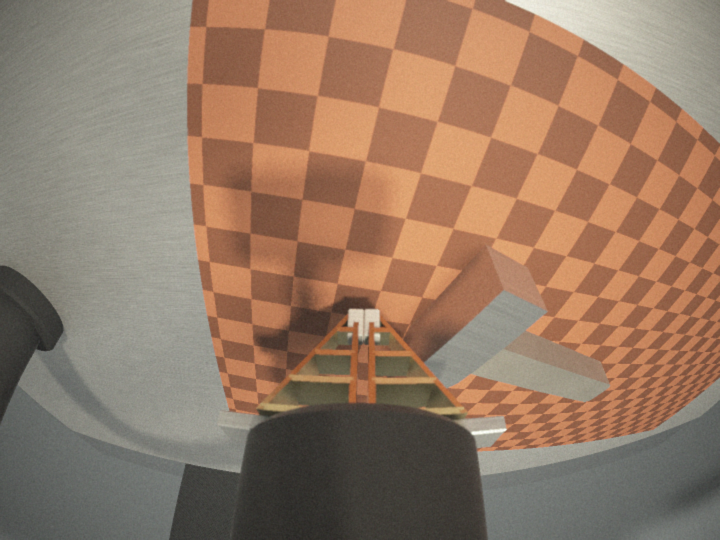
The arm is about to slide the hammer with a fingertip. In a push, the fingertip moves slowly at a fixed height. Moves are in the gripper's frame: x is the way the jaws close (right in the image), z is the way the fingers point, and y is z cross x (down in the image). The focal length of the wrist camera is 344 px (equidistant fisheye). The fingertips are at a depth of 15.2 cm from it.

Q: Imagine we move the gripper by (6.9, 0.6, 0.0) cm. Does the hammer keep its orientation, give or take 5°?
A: No.
